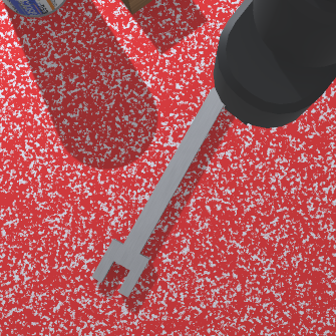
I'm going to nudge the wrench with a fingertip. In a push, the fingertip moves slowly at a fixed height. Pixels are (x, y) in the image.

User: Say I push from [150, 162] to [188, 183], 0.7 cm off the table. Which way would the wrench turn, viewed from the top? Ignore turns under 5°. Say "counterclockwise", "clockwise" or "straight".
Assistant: clockwise

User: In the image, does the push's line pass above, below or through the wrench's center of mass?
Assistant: Above it

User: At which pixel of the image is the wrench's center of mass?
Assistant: [160, 197]

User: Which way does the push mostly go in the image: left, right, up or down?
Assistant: right
